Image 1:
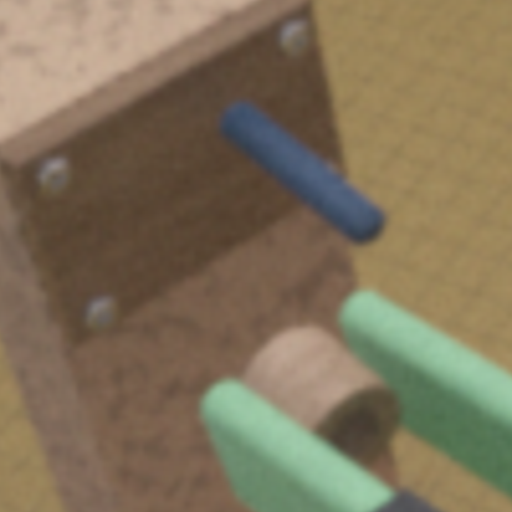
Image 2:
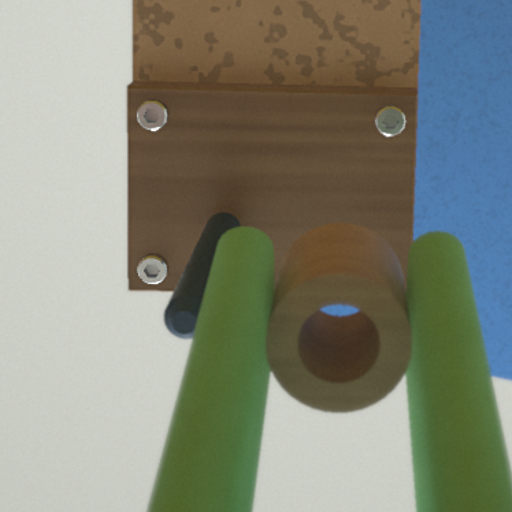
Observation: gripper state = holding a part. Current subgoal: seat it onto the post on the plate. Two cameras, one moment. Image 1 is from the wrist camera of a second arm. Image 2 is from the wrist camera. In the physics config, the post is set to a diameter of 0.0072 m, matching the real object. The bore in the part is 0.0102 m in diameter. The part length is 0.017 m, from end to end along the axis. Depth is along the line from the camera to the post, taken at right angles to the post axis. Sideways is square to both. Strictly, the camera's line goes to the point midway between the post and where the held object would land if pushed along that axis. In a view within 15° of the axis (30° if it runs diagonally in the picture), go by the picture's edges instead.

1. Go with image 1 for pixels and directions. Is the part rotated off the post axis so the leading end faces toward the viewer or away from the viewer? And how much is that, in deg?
0°
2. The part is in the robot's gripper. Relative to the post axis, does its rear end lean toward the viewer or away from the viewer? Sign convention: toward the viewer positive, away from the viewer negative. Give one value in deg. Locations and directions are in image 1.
0
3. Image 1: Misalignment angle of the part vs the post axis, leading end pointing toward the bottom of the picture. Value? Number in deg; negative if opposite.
0
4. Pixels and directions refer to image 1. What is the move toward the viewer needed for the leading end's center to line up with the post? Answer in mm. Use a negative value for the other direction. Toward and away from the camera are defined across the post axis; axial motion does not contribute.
-0.8
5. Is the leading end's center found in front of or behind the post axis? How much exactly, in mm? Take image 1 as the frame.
in front, 0.8 mm
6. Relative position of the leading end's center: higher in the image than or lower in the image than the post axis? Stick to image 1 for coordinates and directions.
lower
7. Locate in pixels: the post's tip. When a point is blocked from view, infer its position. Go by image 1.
(374, 232)
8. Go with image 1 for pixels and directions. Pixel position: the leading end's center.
(286, 375)
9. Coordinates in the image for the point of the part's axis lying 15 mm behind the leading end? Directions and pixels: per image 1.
(344, 428)
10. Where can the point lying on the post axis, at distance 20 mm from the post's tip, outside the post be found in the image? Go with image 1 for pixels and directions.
(453, 297)
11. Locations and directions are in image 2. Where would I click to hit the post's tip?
(184, 322)
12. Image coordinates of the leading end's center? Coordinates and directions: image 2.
(340, 282)
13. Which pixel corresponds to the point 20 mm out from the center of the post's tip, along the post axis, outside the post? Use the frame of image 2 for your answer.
(152, 399)
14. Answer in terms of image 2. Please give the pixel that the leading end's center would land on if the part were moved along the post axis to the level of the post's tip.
(340, 264)
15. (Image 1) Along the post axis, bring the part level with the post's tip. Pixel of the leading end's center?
(263, 354)
